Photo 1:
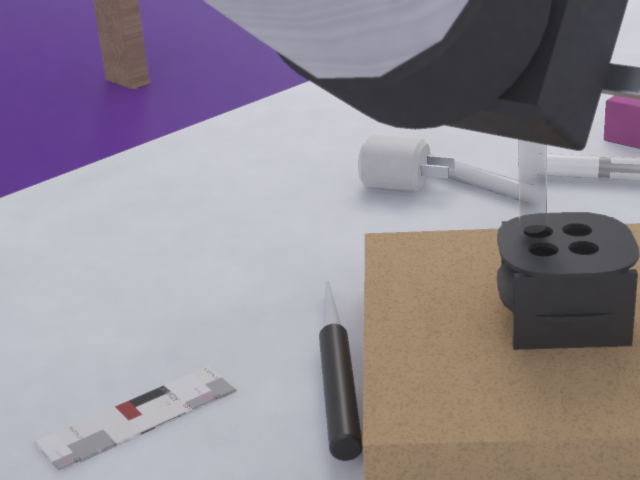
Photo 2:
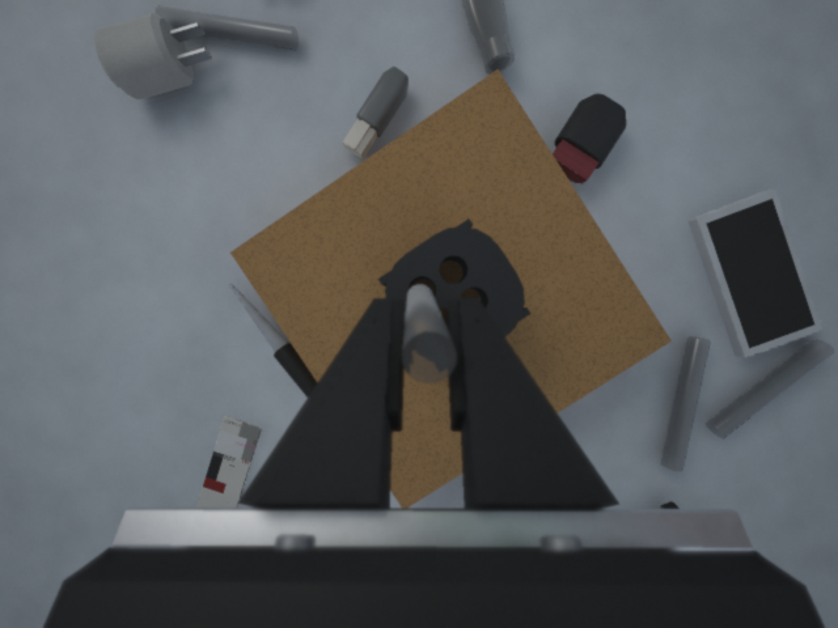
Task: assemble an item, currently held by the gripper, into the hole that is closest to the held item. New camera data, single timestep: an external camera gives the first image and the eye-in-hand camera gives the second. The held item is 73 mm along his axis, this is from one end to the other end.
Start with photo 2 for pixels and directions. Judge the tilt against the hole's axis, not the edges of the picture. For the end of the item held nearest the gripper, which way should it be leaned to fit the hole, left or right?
left

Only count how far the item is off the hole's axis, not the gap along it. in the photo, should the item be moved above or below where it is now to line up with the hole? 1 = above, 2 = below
1

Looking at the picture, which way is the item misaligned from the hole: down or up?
Down

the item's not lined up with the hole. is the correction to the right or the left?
to the right

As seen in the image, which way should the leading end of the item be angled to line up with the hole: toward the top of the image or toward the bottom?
bottom
